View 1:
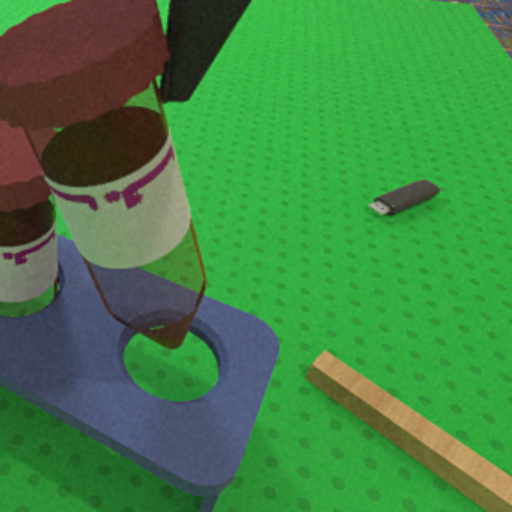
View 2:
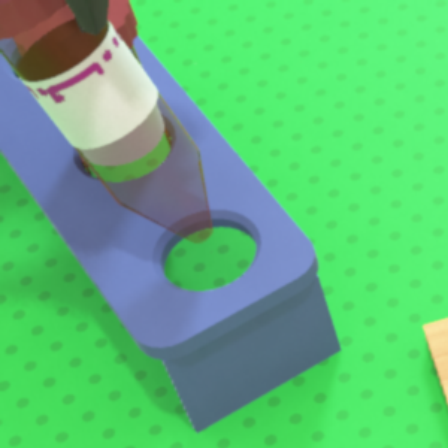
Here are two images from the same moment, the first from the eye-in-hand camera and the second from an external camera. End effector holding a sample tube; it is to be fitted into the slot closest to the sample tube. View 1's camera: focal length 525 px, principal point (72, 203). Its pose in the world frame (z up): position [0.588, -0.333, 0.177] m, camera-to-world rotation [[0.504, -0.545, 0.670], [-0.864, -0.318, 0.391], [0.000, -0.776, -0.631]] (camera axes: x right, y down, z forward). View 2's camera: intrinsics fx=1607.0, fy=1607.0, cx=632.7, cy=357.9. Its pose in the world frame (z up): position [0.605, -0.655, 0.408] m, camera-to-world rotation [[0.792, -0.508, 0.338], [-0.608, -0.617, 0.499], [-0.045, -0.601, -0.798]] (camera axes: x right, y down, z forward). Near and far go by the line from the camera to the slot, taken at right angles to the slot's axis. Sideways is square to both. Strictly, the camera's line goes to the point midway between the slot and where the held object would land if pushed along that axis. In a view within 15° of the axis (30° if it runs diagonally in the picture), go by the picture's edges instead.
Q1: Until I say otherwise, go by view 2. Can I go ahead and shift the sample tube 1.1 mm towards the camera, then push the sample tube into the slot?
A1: No. Swing the sample tube's rear end 13° right and 13° towards the camera, pivoting on its tip. Then make that move, and push it straight in.
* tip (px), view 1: (172, 339)
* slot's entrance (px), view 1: (172, 353)
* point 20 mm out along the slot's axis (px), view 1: (181, 309)
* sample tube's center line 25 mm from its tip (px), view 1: (153, 285)
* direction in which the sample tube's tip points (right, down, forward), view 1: [0.32, 0.73, 0.60]
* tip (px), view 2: (202, 235)
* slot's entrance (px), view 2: (206, 249)
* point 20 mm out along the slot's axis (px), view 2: (189, 205)
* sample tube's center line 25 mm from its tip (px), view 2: (157, 174)
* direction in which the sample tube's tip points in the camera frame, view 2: [0.34, 0.65, 0.68]
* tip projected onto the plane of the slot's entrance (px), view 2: (207, 247)
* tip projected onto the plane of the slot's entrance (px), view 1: (170, 350)
